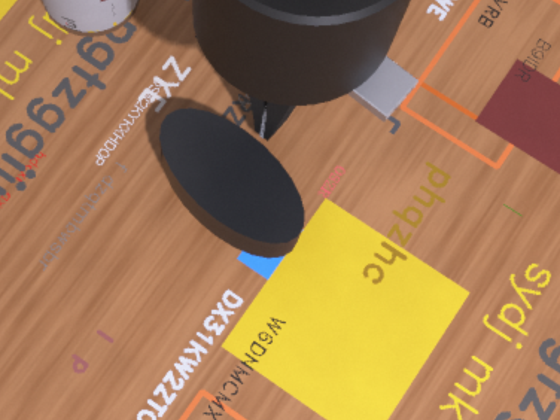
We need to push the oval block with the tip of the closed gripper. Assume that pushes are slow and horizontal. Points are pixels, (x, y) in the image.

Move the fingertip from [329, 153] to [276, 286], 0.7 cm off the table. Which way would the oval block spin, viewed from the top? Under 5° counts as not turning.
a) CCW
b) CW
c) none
b

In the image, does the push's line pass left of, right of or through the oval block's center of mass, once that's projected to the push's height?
Right of it
